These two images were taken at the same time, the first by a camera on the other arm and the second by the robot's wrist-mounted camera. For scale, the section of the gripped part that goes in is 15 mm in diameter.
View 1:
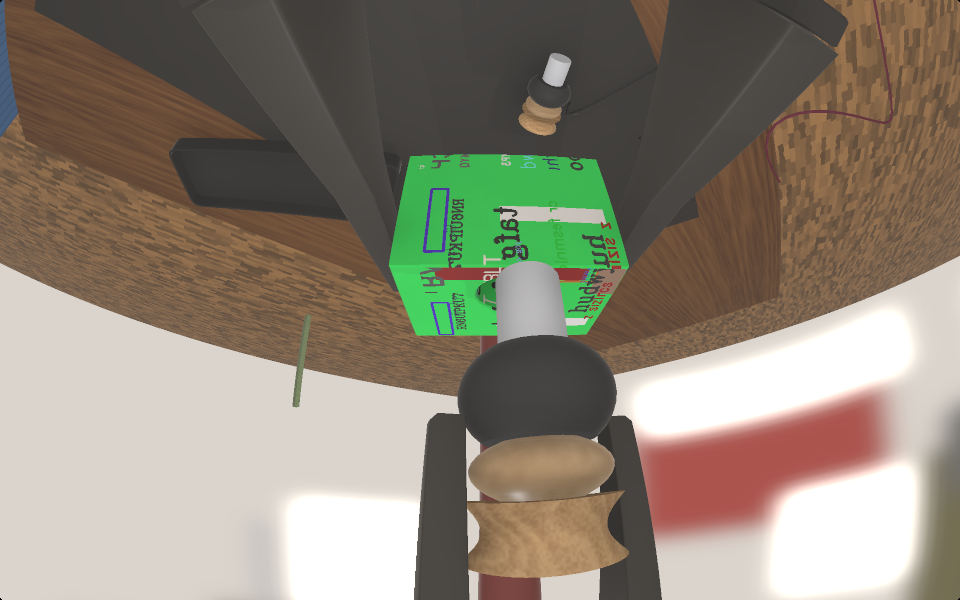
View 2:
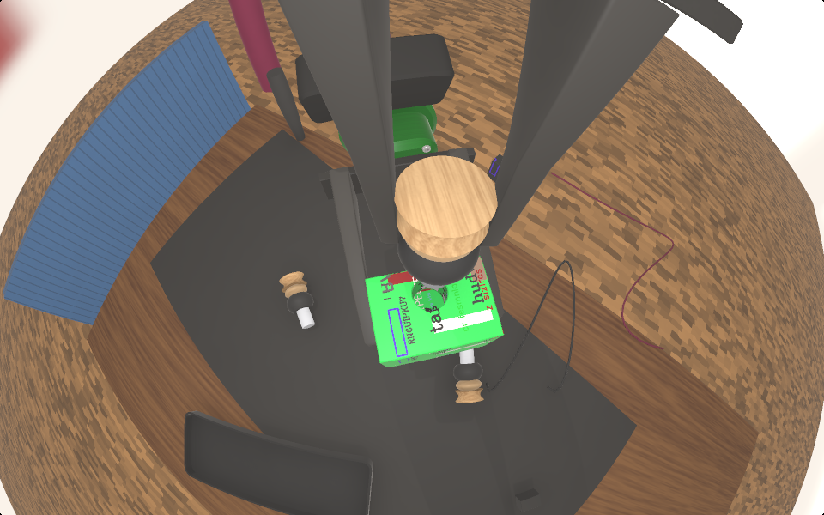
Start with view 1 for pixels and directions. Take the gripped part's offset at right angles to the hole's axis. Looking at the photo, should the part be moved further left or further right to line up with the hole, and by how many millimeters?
Further left, 4.8 mm
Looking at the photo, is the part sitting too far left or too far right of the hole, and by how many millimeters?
Too far right, 4.8 mm
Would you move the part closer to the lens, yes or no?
No
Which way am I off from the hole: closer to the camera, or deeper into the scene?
Closer to the camera.
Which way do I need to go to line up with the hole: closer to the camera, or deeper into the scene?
Deeper into the scene.
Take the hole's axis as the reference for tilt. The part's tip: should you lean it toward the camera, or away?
toward
